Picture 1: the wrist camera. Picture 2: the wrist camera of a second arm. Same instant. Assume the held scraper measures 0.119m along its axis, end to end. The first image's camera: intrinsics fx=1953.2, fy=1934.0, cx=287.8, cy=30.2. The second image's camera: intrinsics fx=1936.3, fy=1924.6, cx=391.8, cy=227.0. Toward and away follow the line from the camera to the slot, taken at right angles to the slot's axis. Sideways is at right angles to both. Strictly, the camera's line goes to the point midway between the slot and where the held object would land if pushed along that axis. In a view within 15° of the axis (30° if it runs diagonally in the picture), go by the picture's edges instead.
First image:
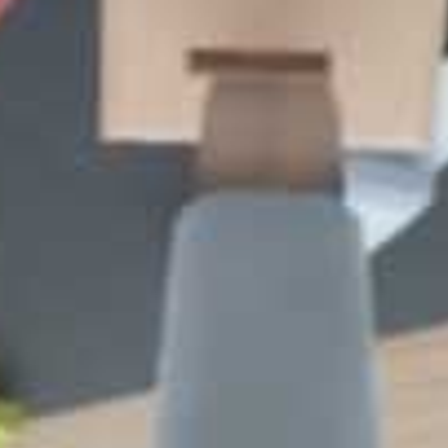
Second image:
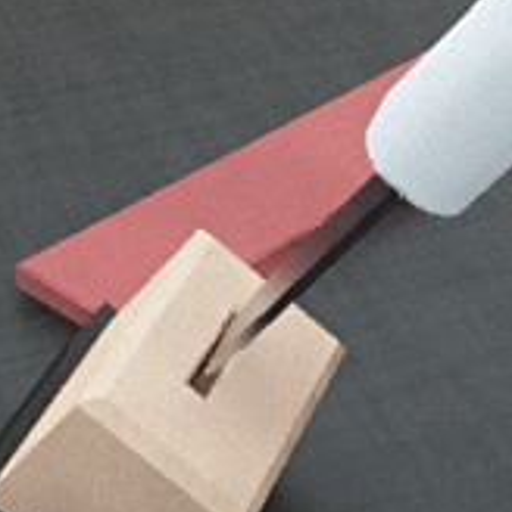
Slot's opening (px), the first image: [259, 63]
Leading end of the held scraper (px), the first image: [271, 81]
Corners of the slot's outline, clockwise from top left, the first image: [187, 49], [331, 54], [330, 78], [187, 72]
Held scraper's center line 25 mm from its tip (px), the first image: [270, 178]
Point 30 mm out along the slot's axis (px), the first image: [256, 180]
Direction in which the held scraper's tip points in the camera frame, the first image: [0.00, -0.38, 0.93]
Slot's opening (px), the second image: [222, 351]
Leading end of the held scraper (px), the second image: [223, 342]
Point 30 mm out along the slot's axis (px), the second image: [360, 219]
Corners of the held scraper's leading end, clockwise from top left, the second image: [238, 311], [243, 315], [208, 375], [203, 371]
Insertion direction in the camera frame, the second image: [-0.59, 0.56, 0.58]
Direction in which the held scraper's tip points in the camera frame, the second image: [-0.59, 0.56, 0.58]
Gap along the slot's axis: 3 mm
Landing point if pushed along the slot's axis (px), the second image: [212, 353]
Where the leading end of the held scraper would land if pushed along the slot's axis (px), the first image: [271, 71]

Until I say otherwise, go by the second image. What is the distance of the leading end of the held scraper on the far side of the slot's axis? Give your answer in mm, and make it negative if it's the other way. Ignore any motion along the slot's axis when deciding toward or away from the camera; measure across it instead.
-2

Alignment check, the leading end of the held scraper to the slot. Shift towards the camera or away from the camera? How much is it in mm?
2 mm away

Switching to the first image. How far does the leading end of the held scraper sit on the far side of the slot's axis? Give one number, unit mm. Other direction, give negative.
+1

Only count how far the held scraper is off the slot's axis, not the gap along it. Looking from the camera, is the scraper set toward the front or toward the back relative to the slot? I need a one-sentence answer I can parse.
It is set toward the back.
